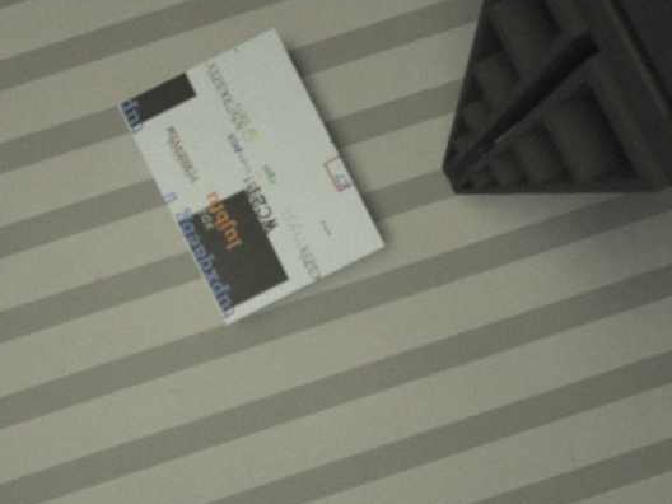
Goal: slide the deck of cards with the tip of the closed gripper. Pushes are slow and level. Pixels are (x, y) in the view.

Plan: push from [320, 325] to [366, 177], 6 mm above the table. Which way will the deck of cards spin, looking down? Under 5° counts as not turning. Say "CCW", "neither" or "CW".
CCW
